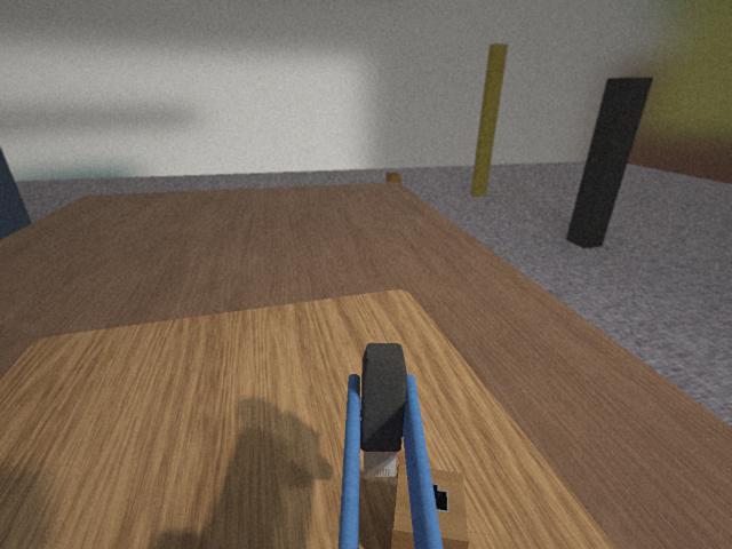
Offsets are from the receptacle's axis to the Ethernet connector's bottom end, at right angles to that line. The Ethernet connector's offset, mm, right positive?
-19.7 mm
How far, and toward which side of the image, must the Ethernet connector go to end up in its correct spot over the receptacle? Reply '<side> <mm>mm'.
right 19.7mm
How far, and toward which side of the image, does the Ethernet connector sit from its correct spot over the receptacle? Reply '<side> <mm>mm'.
left 19.7mm
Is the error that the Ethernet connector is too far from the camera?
Yes
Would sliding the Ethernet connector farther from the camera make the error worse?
Yes
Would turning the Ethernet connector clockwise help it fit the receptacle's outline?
Yes.
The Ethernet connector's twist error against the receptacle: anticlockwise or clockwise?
The twist error is anticlockwise.
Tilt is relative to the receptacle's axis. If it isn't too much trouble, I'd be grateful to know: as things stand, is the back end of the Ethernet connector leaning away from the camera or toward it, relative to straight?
Away
